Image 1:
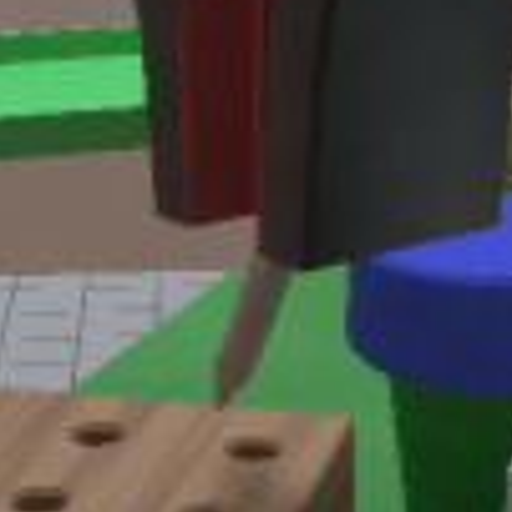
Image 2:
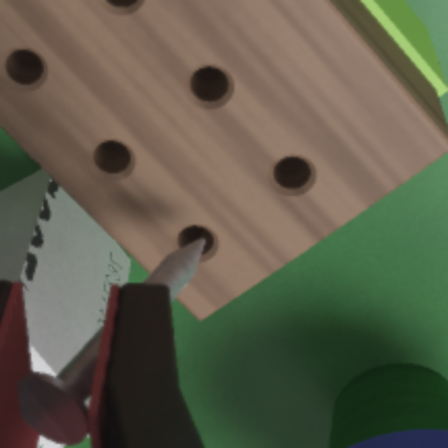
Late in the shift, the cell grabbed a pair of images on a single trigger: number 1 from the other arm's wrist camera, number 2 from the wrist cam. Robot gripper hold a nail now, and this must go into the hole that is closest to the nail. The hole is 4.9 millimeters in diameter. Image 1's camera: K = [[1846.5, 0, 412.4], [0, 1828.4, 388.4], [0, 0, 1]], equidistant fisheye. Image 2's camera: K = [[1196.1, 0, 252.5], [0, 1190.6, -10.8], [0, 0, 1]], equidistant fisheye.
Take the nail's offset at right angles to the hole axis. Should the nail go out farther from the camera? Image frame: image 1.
Yes
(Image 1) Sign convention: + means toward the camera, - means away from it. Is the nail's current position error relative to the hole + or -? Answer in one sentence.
The error is +.
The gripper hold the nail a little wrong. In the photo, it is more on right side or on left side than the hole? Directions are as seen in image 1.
Left side
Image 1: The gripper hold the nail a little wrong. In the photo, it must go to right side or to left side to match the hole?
Right side
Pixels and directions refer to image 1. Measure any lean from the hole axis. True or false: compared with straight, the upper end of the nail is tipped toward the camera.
True
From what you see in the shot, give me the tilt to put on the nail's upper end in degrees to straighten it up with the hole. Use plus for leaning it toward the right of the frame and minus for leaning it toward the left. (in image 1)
-16°
